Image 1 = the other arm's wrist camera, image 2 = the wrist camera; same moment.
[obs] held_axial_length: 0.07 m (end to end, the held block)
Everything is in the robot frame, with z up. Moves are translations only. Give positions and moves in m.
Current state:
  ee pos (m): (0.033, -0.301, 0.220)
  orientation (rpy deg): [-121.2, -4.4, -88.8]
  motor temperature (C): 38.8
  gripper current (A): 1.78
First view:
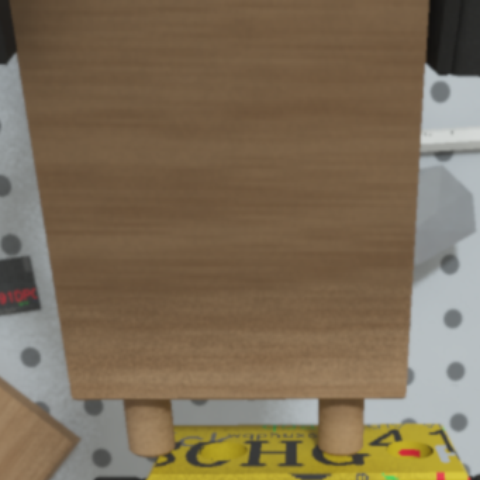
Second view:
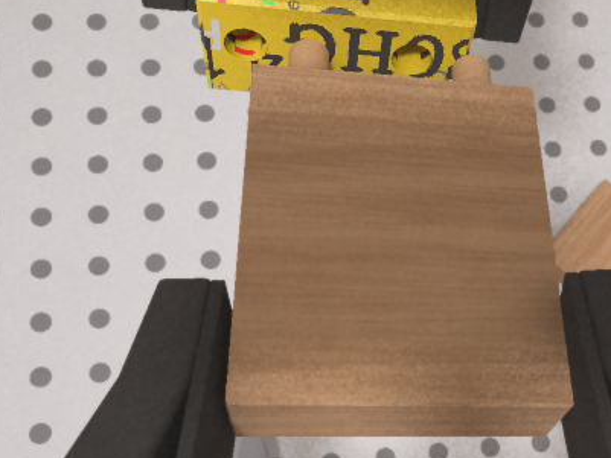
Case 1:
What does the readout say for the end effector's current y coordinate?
-0.301
